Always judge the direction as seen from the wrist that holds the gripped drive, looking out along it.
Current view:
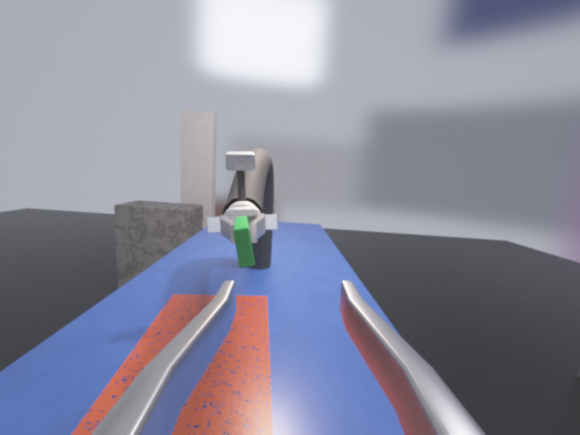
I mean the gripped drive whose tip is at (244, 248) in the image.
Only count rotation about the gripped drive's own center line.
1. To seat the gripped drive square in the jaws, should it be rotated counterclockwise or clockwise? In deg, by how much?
Counterclockwise, 7 degrees

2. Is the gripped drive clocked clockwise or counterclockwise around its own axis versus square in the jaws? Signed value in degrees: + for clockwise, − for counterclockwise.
+7
